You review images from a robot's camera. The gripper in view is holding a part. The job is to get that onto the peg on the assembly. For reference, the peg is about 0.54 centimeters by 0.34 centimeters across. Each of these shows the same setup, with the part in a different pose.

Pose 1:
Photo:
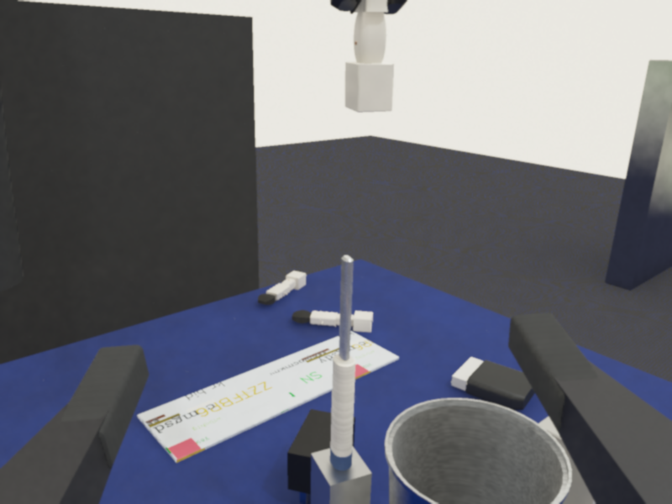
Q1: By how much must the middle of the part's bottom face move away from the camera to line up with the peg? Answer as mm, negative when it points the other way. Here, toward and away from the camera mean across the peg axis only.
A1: -6
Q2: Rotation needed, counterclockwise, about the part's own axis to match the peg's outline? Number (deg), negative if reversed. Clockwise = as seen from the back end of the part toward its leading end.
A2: 7
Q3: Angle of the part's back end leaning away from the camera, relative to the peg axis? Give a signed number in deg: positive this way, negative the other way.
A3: -2
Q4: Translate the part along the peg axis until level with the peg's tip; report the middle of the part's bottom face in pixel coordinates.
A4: [362, 252]
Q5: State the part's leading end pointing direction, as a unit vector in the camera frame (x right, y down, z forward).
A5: [-0.01, 0.93, 0.37]

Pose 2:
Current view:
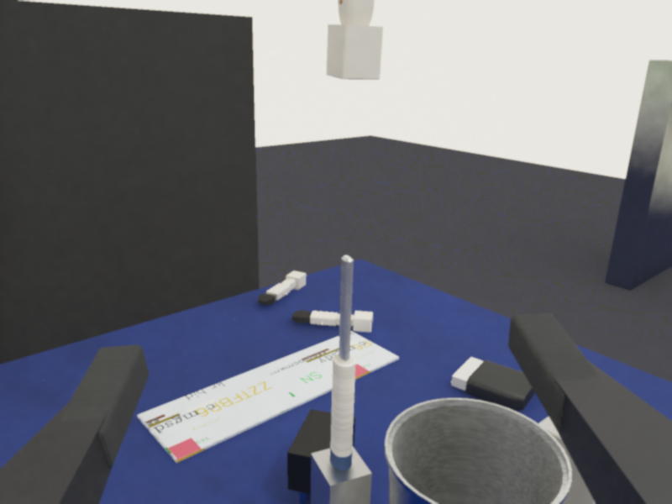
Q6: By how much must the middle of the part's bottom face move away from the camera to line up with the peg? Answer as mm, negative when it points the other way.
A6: 10
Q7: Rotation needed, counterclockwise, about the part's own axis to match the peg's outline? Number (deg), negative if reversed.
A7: 3
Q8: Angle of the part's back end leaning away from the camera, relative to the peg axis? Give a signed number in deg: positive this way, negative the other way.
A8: -2
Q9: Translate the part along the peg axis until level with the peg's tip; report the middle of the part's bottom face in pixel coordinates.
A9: [346, 266]
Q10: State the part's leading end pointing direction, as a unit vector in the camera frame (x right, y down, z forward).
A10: [-0.04, 0.93, 0.37]
